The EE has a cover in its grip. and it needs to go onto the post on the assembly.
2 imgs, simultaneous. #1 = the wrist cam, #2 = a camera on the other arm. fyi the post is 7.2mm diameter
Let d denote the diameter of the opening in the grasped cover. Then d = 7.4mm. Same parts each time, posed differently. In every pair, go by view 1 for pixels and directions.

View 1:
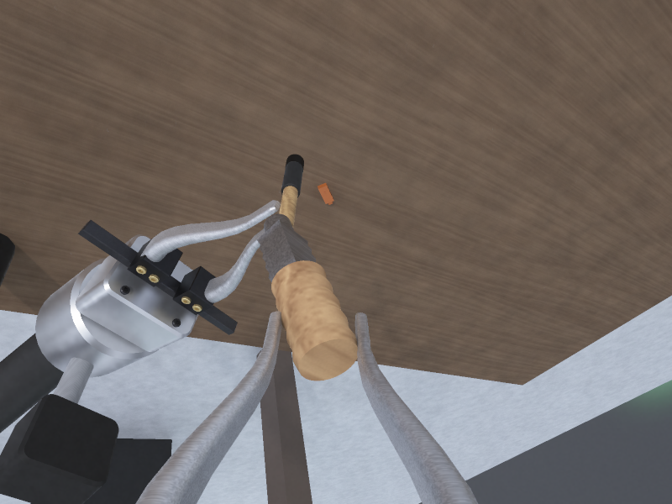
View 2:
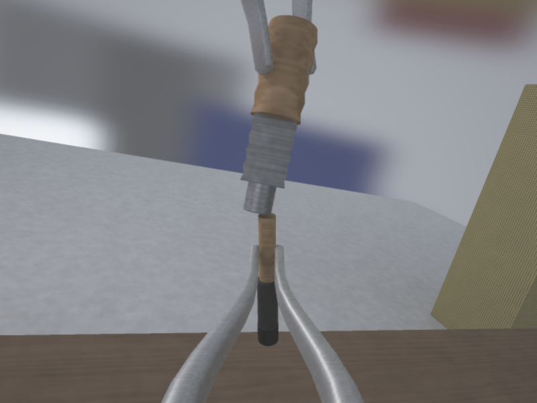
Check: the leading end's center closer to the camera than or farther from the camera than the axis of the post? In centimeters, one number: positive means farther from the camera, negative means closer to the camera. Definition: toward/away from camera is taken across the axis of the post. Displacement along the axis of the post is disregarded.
-0.19
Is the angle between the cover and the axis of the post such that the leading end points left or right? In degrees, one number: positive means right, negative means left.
-17.9
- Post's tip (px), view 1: (285, 227)

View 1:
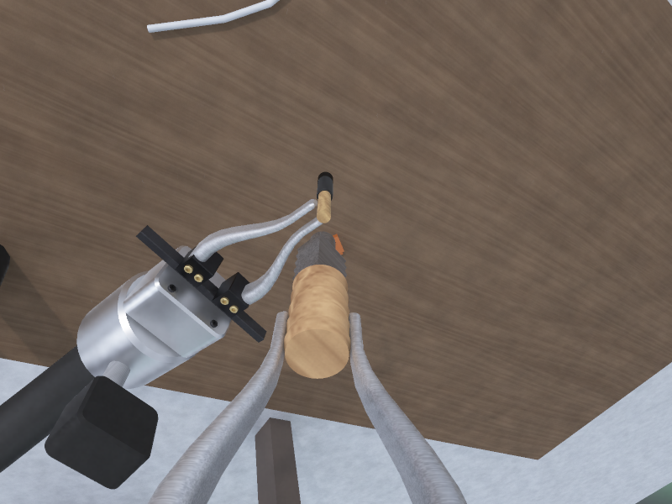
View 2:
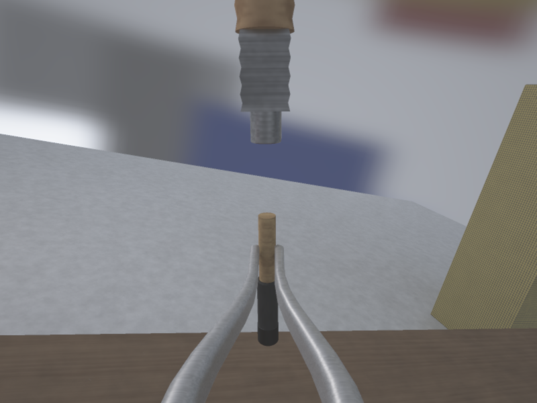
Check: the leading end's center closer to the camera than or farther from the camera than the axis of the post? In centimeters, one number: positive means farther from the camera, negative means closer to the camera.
0.00
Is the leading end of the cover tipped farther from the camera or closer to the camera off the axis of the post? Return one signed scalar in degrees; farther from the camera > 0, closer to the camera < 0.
0.0
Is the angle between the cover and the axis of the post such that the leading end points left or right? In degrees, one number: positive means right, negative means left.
0.0
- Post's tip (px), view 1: (323, 216)

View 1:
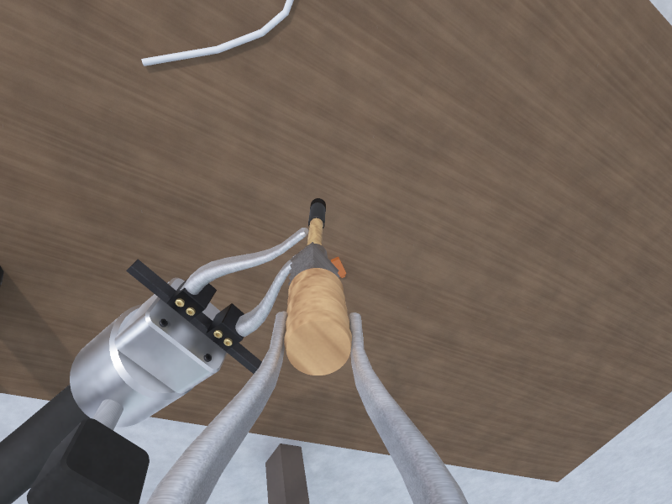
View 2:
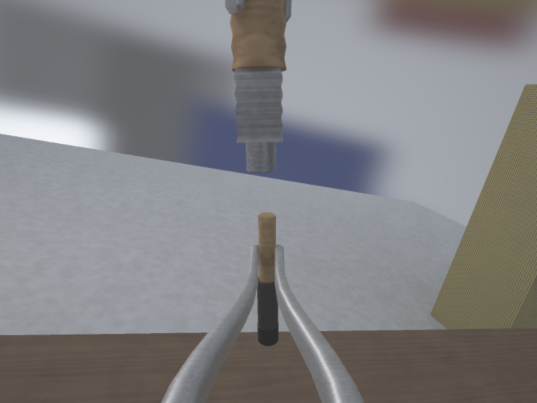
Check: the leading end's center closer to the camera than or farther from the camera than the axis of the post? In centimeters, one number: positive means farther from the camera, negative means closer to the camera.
-0.35
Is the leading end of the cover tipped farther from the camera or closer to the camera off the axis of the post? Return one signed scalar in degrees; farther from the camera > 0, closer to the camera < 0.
+4.0
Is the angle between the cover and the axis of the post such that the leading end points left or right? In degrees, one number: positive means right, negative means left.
-3.0
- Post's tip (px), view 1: (314, 245)

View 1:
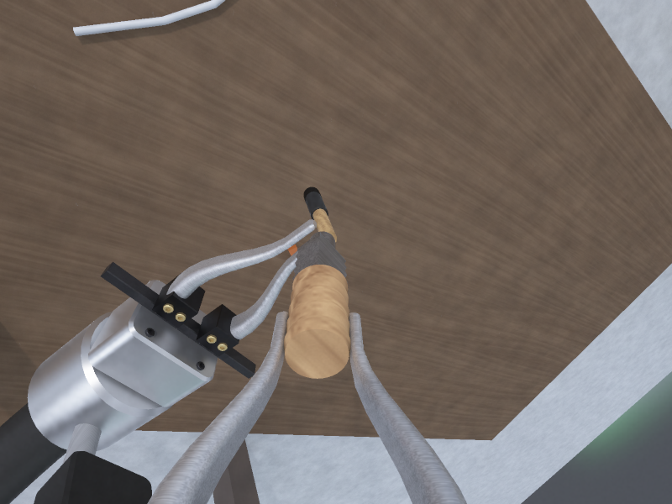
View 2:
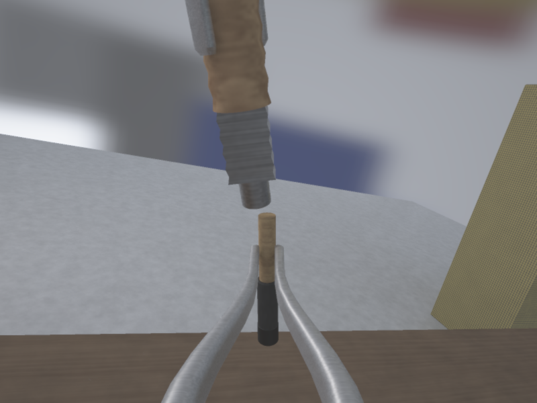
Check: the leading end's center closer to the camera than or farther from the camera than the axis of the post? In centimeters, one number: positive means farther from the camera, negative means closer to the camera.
-0.28
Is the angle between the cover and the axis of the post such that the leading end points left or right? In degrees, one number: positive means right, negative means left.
+9.8
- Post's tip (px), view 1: (329, 239)
